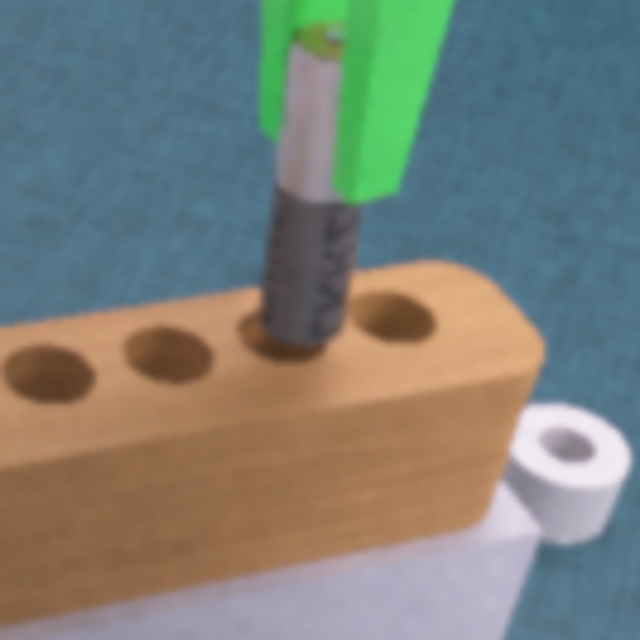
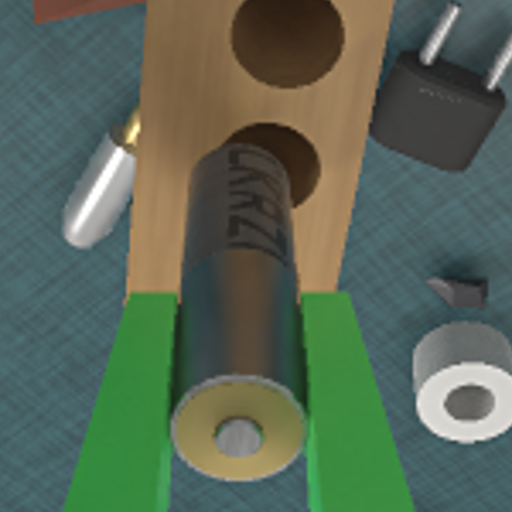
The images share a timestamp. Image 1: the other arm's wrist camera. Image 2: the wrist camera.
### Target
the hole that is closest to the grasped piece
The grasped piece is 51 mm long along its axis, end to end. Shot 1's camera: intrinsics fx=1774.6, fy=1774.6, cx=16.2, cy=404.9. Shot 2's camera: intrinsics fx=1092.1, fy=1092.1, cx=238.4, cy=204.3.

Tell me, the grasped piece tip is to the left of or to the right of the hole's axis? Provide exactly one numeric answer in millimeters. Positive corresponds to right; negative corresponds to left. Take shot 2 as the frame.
-3.8
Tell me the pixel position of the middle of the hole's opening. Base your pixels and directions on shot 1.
[282, 335]
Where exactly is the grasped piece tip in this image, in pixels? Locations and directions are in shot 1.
[300, 321]
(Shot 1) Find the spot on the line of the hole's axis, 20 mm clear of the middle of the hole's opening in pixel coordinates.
[304, 236]
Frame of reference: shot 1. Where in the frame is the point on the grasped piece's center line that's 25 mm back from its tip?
[319, 188]
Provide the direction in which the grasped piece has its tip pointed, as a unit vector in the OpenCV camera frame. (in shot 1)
[-0.02, 0.79, 0.61]
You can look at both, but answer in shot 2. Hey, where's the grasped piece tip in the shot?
[238, 187]
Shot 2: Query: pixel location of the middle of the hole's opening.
[267, 169]
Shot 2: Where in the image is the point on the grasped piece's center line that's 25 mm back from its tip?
[238, 290]
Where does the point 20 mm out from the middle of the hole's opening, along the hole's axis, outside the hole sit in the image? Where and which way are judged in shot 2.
[261, 247]
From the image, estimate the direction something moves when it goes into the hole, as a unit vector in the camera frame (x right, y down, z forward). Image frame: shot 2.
[0.06, -0.53, 0.84]
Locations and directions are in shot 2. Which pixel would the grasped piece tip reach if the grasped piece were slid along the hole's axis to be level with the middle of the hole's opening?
[241, 167]
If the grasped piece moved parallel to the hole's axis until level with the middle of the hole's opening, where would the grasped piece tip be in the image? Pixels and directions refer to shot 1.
[294, 348]
